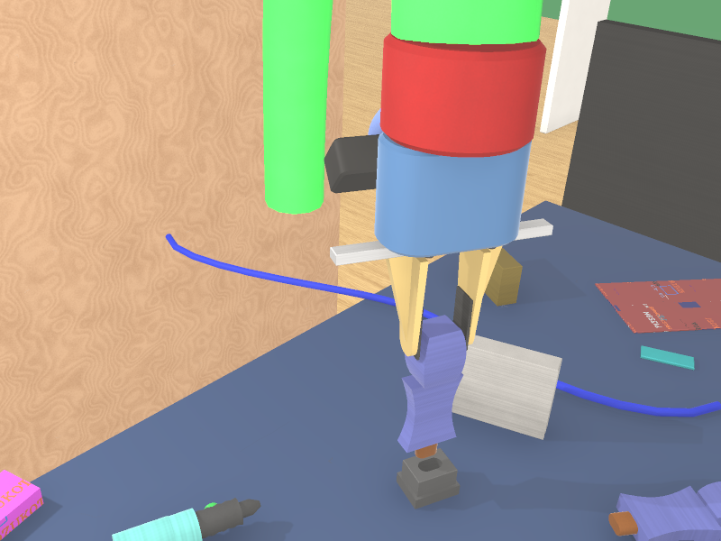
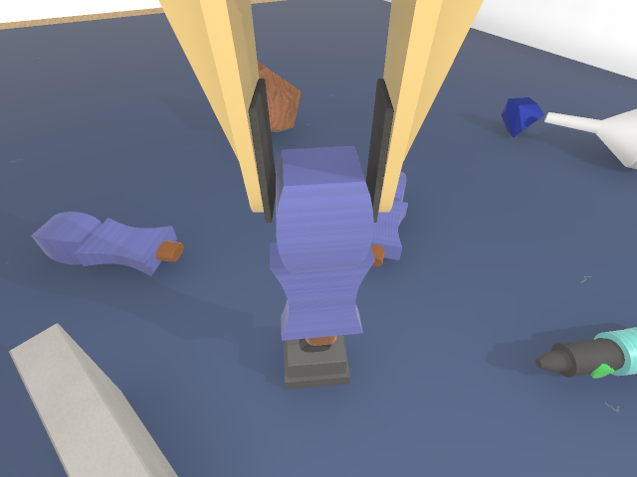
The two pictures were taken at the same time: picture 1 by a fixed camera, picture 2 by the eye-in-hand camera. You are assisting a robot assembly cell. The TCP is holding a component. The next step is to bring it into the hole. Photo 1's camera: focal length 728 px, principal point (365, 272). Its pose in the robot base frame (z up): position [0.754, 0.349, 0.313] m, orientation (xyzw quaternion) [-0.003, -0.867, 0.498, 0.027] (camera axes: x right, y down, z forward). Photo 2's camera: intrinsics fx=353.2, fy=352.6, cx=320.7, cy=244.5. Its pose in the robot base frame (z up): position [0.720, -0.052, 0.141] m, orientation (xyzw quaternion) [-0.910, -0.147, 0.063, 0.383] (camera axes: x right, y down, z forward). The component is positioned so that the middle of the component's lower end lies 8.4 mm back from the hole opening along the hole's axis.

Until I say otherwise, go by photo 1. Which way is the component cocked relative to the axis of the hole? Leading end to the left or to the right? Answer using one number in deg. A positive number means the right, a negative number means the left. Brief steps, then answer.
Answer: Leading end at (425, 452)
50 mm back along its center line: (431, 385)
If it were straight, that would be at (433, 387)
The difference has a component of 1.5 px to the left
At about 1.78 px/mm, that's 1.5 / 1.78 = 0.8 mm
Its tail end leans asin(0.8 / 50) = 1° that way, so its leading end points to the right
Answer: 1
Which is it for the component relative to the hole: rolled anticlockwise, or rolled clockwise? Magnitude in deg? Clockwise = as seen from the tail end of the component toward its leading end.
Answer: Anticlockwise, 1 degree
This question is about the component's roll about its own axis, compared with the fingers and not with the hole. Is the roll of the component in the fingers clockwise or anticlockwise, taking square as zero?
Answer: Anticlockwise
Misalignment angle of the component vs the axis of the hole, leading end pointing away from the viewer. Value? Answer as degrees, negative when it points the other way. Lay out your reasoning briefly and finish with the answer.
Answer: Leading end at (425, 452)
50 mm back along its center line: (431, 385)
If it were straight, that would be at (433, 387)
The difference has a component of 1.6 px away from the viewer
At about 1.11 px/mm, that's 1.6 / 1.11 = 1.4 mm
Its tail end leans asin(1.4 / 50) = 2° that way, so its leading end points toward the viewer
Answer: -2
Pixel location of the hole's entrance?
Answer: (430, 464)
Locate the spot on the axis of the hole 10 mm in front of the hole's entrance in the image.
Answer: (431, 452)
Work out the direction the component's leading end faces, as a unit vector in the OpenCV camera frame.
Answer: [-0.03, 0.88, 0.48]
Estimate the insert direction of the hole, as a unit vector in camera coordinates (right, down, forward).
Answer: [-0.04, 0.86, 0.50]
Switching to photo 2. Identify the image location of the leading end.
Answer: (321, 337)
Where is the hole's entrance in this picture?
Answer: (315, 343)
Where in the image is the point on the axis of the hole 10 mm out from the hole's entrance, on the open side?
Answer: (315, 331)
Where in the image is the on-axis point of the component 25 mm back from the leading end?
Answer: (321, 305)
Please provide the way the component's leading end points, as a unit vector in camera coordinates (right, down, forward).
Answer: [0.00, 0.69, 0.72]
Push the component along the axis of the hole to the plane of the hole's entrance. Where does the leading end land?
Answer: (321, 347)
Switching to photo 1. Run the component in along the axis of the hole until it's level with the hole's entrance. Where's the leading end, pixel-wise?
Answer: (424, 463)
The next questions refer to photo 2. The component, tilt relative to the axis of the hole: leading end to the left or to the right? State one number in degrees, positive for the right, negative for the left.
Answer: 0
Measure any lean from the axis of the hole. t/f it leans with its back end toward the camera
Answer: true
